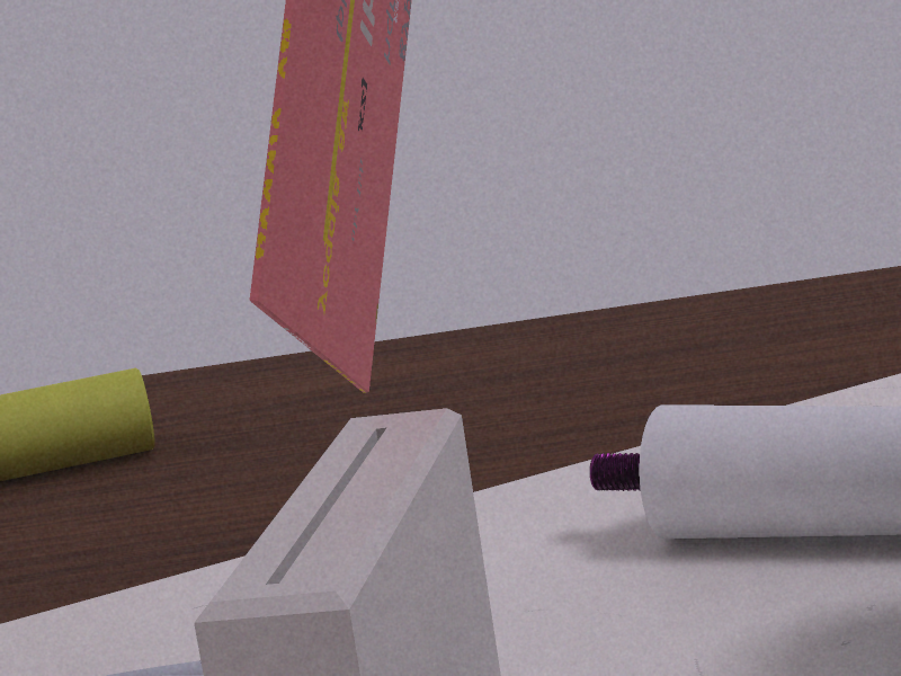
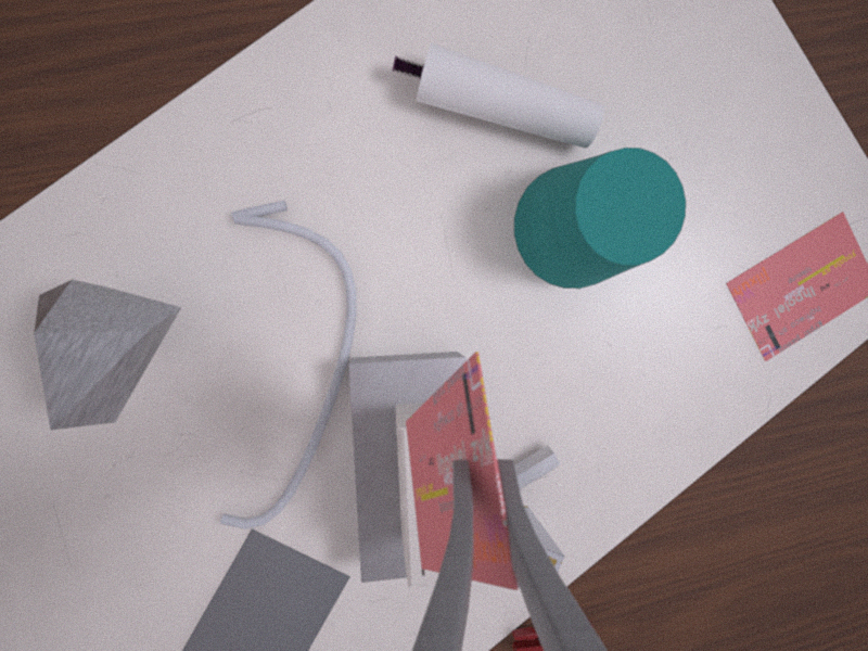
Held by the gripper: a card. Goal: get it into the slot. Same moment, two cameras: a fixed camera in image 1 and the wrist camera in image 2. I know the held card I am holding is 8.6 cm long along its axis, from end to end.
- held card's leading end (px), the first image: [315, 352]
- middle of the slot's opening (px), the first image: [333, 496]
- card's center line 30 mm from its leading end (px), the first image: [344, 98]
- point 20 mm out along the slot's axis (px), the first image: [303, 316]
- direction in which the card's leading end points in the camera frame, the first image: [-0.10, 0.98, -0.19]
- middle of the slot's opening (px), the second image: [420, 511]
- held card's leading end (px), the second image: [414, 491]
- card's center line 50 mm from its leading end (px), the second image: [451, 477]
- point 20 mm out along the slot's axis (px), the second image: [425, 533]
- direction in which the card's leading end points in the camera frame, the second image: [-0.25, 0.37, 0.89]
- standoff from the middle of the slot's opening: 0.0130 m
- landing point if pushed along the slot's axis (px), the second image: [411, 479]
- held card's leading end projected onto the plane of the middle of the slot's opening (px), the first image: [333, 462]
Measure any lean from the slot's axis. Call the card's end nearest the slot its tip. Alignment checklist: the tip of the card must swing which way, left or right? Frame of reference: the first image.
right
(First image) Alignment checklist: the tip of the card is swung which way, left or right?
left
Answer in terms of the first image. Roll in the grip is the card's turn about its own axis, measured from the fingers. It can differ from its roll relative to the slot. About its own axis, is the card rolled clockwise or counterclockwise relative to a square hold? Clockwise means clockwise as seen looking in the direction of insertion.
counterclockwise
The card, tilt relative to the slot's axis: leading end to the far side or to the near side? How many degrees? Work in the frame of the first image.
near side, 22°
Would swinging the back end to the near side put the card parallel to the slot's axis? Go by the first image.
yes
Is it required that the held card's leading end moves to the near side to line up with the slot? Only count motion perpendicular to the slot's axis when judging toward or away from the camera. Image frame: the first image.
yes
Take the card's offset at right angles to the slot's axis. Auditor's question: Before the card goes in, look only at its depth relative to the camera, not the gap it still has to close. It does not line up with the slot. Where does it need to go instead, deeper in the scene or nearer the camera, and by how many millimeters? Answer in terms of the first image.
Nearer the camera, 14.1 mm
